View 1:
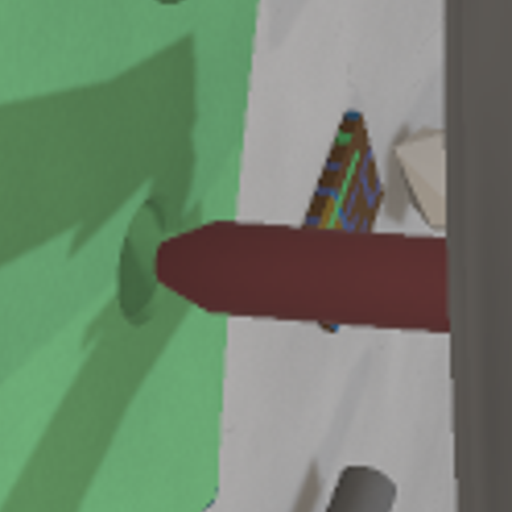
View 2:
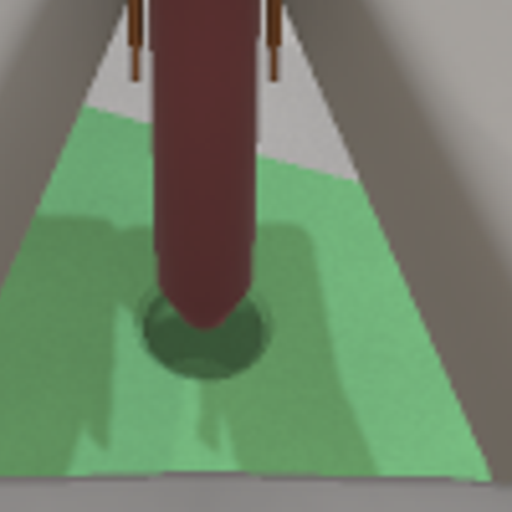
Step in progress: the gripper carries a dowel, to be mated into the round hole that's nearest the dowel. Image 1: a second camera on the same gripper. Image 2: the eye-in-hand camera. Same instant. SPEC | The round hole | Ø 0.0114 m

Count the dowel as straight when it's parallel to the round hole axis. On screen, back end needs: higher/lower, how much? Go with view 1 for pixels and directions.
Lower, 7°

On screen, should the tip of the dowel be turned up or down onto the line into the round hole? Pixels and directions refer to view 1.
up

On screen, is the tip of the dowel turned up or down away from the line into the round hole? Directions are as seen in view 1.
down

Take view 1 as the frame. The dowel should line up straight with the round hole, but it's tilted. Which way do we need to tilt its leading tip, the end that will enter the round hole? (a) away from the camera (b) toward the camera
a

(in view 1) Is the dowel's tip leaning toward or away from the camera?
It's leaning toward the camera.

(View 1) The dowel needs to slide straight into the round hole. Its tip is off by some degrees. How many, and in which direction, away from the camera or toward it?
4 degrees, toward the camera.
